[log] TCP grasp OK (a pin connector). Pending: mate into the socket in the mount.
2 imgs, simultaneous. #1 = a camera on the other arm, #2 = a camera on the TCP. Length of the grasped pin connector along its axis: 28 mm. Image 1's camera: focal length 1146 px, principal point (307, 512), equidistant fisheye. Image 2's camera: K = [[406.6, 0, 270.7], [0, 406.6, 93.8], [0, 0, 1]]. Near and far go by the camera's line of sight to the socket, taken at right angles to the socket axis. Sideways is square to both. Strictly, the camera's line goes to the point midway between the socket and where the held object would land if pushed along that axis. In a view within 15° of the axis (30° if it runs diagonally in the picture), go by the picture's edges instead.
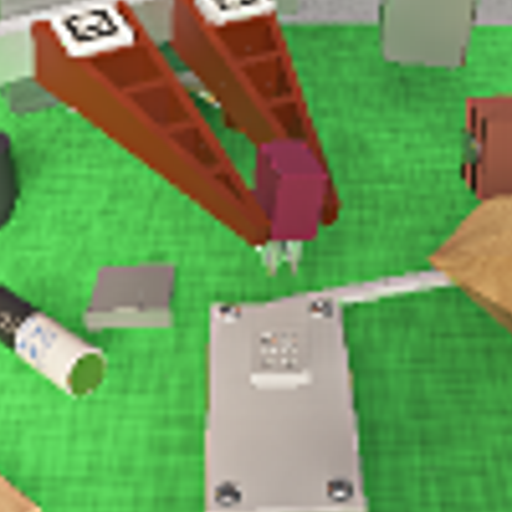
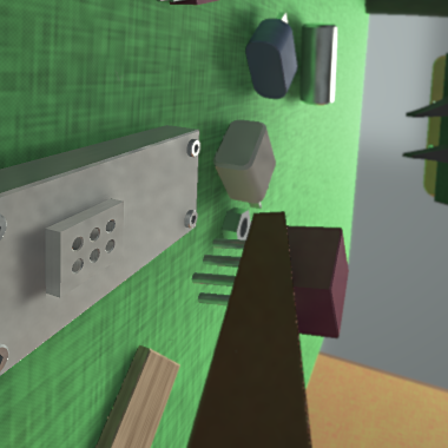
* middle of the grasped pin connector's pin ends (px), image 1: (276, 260)
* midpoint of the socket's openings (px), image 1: (279, 350)
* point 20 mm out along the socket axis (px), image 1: (277, 285)
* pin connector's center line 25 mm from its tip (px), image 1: (290, 170)
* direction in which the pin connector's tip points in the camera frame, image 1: [-0.15, 0.70, 0.70]
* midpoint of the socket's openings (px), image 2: (95, 245)
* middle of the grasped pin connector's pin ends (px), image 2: (207, 269)
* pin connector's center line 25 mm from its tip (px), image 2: (323, 277)
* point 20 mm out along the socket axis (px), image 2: (169, 264)
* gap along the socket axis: 28.2 mm
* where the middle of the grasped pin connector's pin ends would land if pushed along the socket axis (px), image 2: (100, 242)
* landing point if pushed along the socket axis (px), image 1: (279, 354)
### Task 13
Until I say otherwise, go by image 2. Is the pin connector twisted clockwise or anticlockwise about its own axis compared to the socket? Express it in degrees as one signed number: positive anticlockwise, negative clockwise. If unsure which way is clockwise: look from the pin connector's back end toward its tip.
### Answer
+16
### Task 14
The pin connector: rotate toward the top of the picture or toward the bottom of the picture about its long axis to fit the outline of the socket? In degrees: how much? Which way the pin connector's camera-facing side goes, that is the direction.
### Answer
up, 16 deg
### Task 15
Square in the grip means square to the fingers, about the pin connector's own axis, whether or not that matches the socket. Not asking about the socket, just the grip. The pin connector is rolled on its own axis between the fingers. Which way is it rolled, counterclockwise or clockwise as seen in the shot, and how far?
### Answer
Clockwise, 12°
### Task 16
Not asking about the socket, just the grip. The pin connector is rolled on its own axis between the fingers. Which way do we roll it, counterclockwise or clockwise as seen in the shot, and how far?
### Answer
Counterclockwise, 12°
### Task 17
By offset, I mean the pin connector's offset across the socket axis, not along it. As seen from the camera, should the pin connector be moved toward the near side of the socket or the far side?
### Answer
near
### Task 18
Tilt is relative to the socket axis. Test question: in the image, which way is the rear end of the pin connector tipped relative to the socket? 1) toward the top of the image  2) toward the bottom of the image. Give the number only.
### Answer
1
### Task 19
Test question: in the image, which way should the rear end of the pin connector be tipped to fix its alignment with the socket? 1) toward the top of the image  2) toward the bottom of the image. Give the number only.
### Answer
2
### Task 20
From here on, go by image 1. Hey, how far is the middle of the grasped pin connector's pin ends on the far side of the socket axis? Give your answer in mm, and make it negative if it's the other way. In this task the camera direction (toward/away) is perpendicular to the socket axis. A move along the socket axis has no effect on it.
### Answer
-1.8
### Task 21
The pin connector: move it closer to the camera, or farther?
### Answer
Farther
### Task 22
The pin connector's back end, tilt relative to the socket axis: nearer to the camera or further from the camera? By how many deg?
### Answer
nearer, 1 deg
